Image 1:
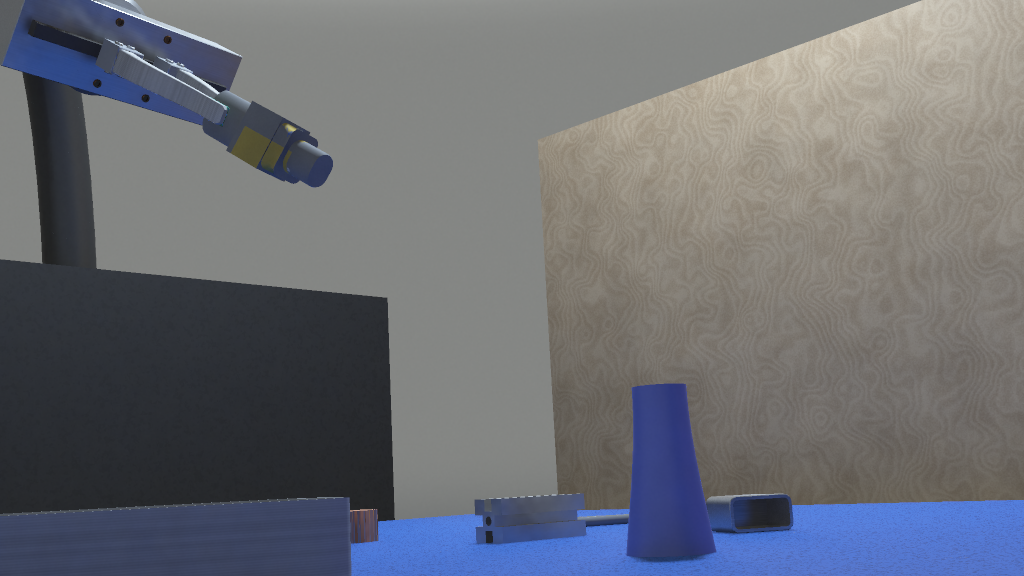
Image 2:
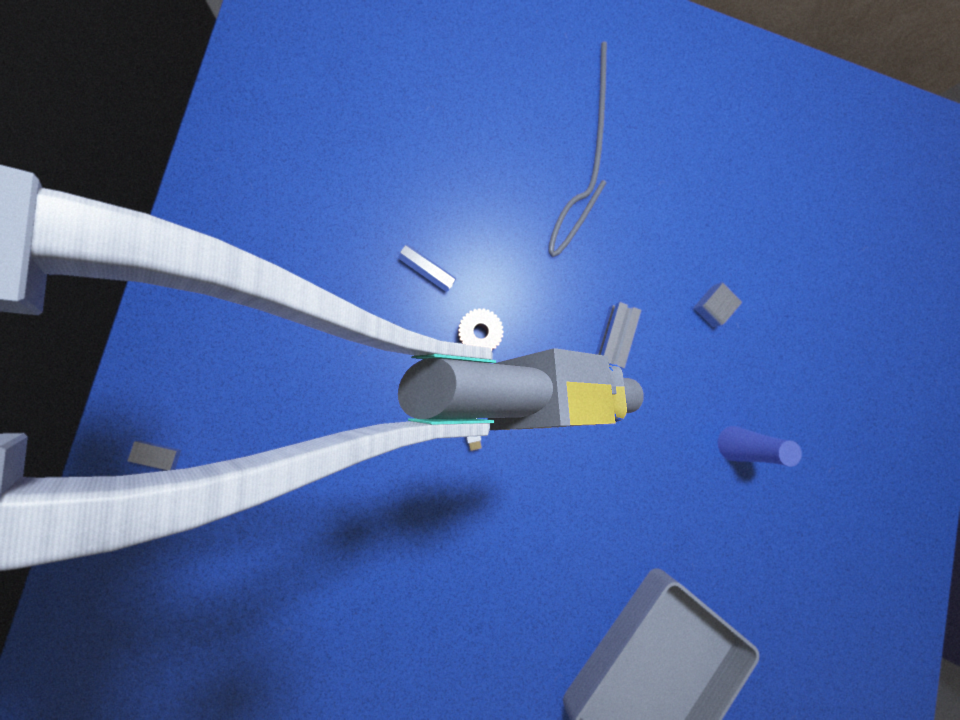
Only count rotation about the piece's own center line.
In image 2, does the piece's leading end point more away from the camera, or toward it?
Away

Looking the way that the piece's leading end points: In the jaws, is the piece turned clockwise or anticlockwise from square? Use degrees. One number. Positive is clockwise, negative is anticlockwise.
-8

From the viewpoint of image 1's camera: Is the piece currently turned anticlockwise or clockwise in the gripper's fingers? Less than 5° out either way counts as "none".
Clockwise
